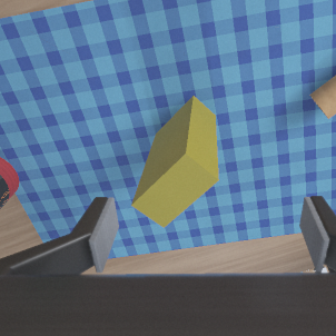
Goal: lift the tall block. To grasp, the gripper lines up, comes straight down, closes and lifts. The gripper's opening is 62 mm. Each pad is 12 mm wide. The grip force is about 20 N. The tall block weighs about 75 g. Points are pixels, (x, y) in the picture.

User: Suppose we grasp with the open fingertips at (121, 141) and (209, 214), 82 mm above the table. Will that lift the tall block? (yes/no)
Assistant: yes
